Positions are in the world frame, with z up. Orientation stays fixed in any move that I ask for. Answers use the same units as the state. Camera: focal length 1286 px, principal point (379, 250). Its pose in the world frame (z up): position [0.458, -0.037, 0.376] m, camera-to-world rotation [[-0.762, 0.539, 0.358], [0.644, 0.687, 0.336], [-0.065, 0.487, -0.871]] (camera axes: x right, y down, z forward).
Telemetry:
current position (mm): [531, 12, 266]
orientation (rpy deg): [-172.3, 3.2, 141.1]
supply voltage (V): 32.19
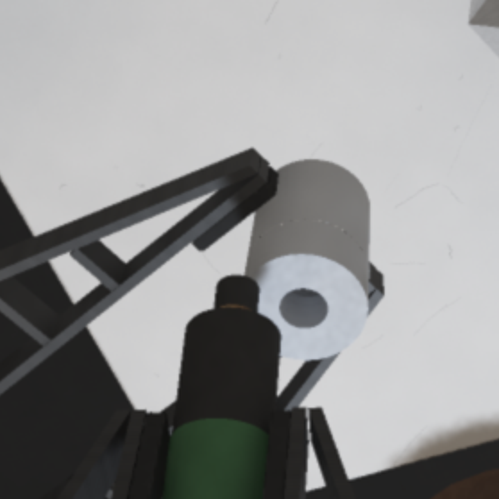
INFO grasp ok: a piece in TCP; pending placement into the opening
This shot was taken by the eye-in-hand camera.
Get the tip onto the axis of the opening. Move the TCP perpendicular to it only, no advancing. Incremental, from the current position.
[-3, 8, -1]
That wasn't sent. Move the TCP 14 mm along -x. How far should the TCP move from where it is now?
[-14, 0, 0]
